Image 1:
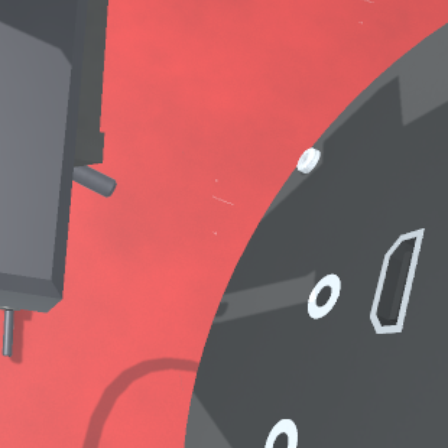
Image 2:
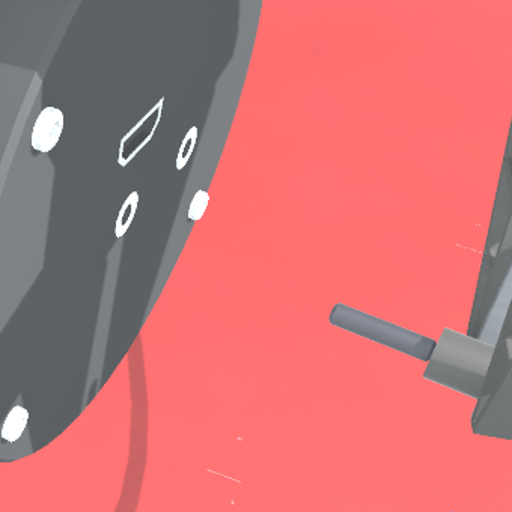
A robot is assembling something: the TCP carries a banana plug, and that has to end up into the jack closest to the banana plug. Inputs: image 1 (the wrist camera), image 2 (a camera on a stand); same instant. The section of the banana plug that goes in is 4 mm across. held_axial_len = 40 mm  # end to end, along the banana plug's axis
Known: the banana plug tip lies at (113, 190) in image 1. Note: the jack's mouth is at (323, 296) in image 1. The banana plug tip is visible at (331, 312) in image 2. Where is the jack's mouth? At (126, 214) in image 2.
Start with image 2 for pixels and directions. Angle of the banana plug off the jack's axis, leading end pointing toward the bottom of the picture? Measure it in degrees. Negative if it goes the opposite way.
0

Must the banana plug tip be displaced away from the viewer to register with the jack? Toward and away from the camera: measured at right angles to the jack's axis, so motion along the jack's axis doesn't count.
no

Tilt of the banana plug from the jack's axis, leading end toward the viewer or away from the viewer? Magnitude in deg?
0°

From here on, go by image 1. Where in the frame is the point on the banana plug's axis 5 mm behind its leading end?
(90, 178)

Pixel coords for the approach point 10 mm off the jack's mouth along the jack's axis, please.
(269, 268)

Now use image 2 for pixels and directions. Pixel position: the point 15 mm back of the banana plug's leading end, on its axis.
(416, 345)

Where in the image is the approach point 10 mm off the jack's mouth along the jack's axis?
(175, 233)

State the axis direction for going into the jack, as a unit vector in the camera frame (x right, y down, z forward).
[-0.84, -0.39, 0.37]

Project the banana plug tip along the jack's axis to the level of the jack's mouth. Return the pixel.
(122, 229)

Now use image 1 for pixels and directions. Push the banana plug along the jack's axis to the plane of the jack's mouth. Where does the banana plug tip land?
(315, 293)

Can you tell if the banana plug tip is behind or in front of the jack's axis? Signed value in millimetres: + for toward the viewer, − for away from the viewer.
-2.9

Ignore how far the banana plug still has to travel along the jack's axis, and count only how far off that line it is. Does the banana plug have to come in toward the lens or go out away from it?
in

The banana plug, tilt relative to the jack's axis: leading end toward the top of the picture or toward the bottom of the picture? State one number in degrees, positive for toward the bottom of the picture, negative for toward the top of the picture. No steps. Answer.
0
